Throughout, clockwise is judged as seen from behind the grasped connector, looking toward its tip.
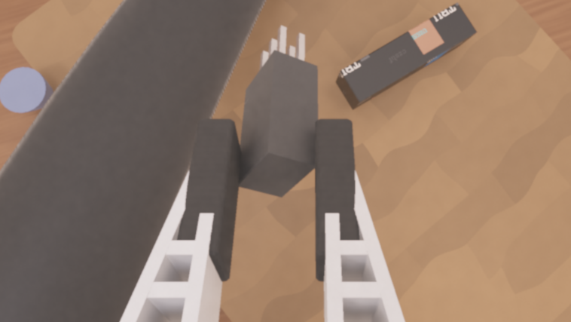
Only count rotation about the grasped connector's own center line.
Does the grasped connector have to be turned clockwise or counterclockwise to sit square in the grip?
Counterclockwise
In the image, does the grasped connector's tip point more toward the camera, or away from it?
Away
